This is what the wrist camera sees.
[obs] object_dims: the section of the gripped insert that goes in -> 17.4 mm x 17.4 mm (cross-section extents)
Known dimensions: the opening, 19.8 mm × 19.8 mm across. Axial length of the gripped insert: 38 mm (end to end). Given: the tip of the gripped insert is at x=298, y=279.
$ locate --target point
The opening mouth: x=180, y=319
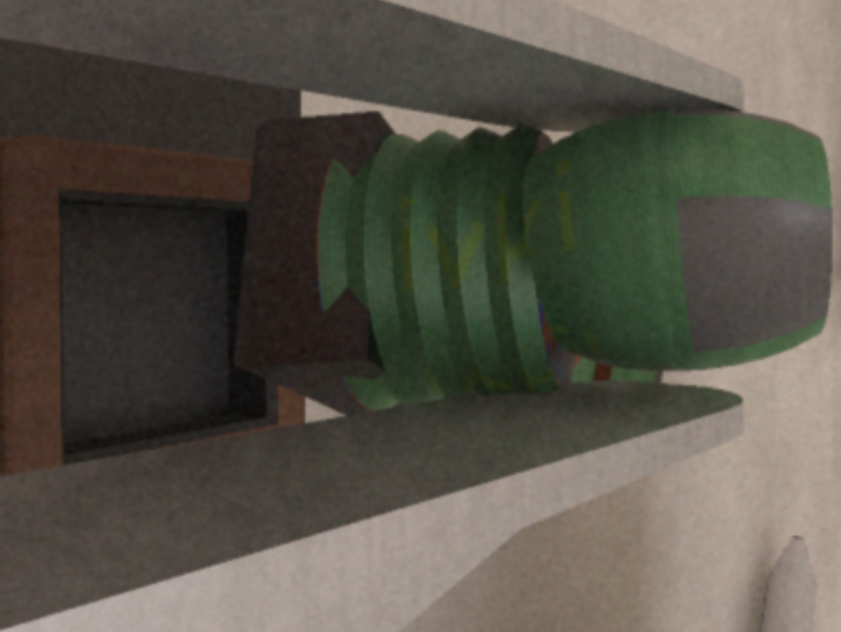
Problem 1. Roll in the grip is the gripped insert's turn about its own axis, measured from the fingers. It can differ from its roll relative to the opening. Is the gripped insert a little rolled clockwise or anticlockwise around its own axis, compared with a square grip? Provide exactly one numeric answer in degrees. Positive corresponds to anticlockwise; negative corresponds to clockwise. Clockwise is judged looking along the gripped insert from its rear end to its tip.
-19

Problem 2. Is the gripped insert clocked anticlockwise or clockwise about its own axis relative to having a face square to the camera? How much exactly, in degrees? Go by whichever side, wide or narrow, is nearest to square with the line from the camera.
Clockwise, 20 degrees

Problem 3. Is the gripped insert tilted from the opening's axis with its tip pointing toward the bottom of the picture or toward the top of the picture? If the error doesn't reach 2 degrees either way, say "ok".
Down

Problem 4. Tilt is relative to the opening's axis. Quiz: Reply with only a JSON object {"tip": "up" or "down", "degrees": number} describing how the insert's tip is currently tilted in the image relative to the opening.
{"tip": "down", "degrees": 4}

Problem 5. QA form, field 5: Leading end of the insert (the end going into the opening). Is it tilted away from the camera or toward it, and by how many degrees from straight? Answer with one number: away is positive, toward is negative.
-22°

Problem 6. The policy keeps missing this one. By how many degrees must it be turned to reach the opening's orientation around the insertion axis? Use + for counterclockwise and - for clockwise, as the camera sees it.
18°

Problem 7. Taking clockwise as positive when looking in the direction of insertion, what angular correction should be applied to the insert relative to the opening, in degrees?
-18°

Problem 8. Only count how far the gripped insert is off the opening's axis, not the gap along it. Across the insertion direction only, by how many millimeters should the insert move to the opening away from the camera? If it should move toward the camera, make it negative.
+5.1 mm

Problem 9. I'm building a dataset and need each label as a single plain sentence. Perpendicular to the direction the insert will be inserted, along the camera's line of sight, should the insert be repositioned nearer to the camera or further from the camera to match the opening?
It should be repositioned further from the camera.

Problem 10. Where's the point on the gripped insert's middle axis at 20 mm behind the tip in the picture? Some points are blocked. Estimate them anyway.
x=566, y=259

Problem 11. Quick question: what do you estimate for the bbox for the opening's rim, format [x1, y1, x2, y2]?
[68, 198, 272, 456]

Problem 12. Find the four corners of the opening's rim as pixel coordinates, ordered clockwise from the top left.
x=68, y=198, x=269, y=210, x=272, y=417, x=70, y=456

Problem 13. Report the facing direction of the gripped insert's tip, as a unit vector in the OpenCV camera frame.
[-1.00, 0.07, 0.04]

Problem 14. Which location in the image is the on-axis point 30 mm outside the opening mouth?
x=468, y=323

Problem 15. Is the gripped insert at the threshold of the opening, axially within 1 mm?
No

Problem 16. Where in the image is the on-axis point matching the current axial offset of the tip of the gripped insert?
x=347, y=322

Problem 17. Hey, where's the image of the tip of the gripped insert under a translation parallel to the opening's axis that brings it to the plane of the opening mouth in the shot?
x=127, y=281

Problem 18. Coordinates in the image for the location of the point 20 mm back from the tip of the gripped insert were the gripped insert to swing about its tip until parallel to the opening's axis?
x=529, y=278
